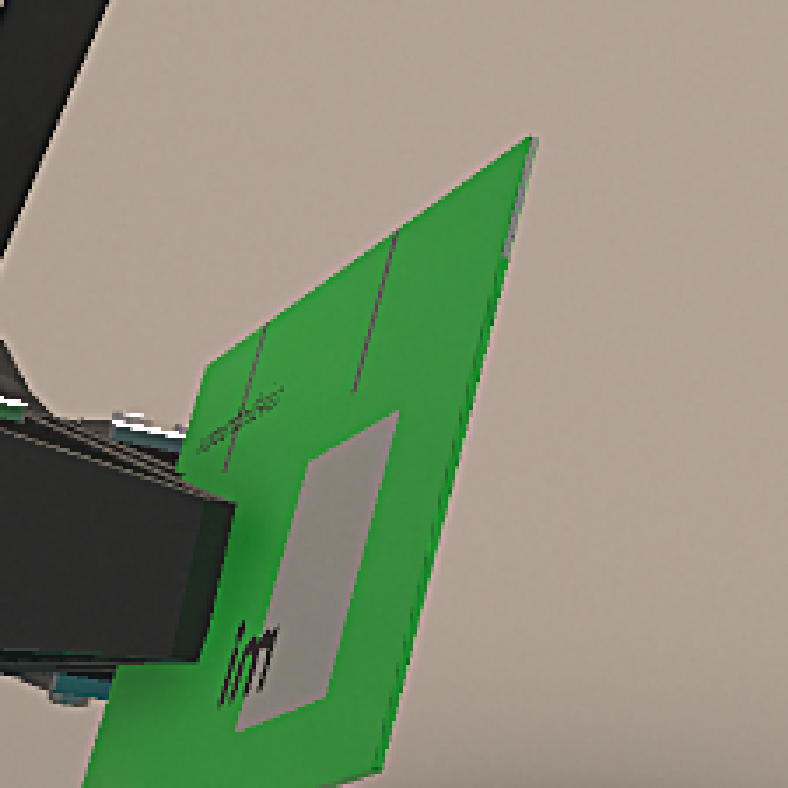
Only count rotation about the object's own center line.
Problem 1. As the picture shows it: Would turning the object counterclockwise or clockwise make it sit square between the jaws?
Counterclockwise
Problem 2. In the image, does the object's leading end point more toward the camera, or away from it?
Toward
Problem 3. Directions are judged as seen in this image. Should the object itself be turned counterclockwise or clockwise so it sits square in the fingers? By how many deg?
7° counterclockwise
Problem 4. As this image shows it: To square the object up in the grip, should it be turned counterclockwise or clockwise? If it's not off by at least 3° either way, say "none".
Counterclockwise
